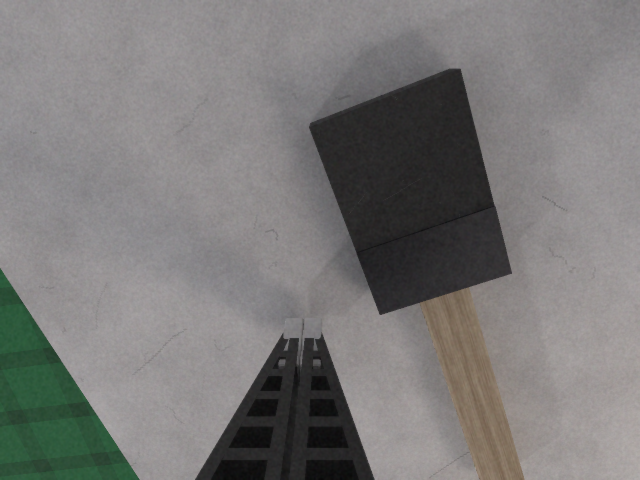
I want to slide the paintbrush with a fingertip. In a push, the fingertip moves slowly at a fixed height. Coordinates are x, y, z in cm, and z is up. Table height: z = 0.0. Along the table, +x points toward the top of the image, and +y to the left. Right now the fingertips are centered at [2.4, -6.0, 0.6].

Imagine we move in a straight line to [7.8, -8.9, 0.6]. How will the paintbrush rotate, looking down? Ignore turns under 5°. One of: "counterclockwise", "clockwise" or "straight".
clockwise

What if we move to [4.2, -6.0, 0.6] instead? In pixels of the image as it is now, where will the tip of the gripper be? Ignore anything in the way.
[303, 292]

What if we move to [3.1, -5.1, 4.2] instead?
[268, 377]
